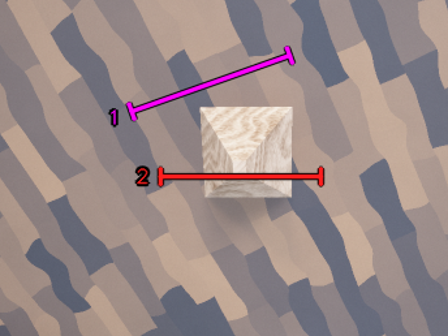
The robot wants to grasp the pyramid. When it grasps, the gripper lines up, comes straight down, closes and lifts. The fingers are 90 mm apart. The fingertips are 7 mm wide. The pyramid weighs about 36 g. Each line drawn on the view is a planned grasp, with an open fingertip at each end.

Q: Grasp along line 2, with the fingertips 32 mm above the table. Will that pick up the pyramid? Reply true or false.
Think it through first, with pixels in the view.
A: Open fingertips: [160, 176] and [320, 176]
Way in: clear.
The fingers overlap it by 17 mm from their tips.
Width at the pads: 24 mm
Once gripped, the pads press on it about 25° from head-on.
Weight: about 36 g
Center of mass: [245, 156], 8 mm horizontally from the middle of where it's gripped
The pads can hold that.
Answer: true
